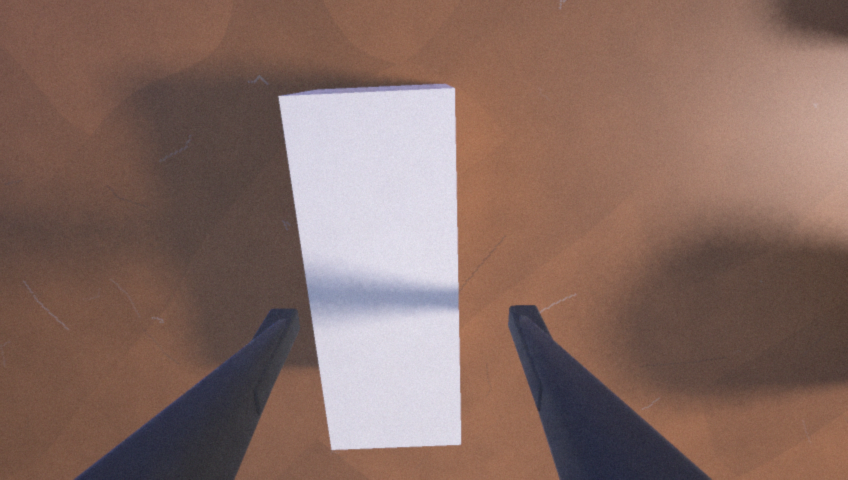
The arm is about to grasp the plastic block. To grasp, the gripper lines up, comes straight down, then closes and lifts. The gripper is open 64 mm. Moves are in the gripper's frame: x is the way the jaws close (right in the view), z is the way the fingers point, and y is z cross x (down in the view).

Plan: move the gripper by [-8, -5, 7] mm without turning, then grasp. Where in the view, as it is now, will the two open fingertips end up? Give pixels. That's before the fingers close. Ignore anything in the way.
[279, 294] and [481, 291]

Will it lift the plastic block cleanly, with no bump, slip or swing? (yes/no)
no

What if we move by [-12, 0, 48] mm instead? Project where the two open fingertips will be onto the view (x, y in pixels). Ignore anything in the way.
[300, 258] and [457, 256]

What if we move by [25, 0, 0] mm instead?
[379, 318] and [588, 315]
